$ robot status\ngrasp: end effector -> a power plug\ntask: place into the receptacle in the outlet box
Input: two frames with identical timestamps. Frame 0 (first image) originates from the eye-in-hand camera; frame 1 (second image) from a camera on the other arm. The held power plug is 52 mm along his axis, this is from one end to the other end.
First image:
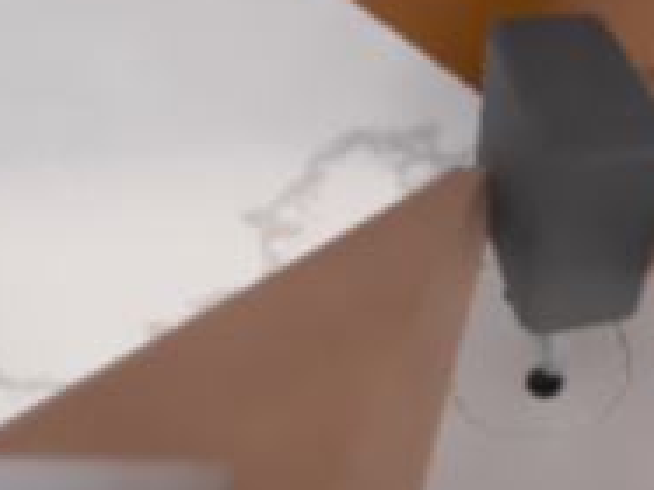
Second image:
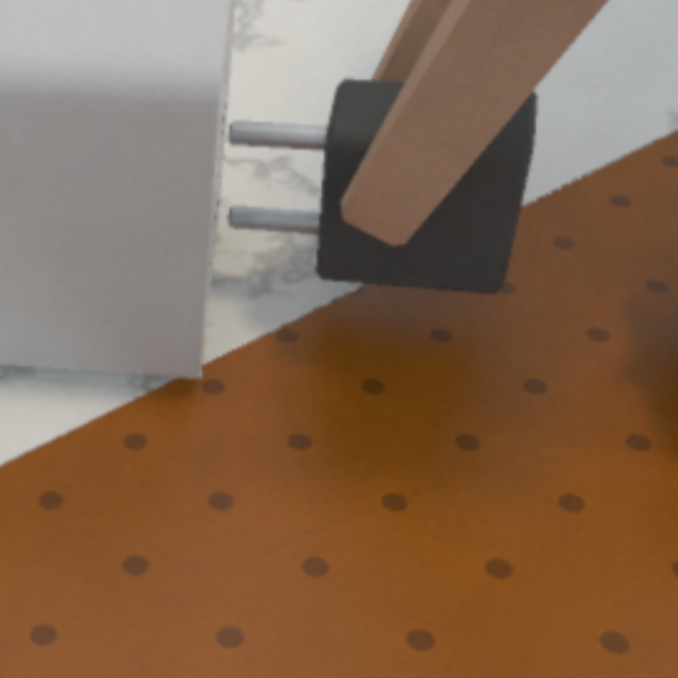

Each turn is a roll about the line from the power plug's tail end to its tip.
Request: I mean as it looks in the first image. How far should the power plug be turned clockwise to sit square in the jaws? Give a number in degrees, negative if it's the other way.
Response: +20
